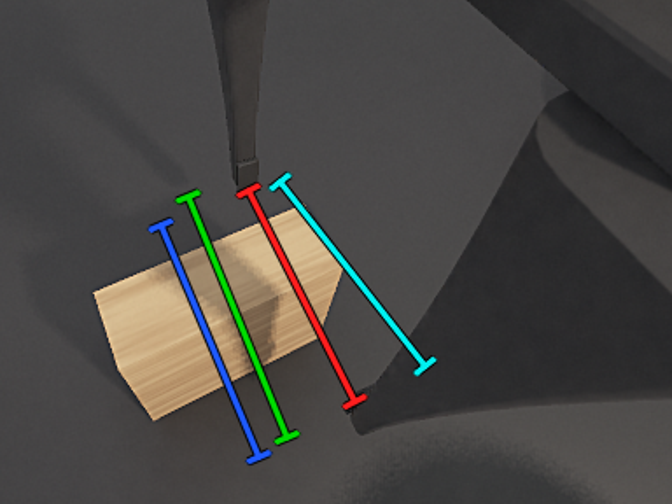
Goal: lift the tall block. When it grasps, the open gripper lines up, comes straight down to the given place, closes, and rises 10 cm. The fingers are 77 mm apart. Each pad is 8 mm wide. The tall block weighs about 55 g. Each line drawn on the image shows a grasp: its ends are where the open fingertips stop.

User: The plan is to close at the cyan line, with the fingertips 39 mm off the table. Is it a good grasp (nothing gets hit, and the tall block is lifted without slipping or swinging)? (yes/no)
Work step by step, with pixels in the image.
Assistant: Open fingertips: (280, 181) and (425, 366)
Way in: clear.
Between the pads: nothing. They close 4 mm to the side of it.
Answer: no
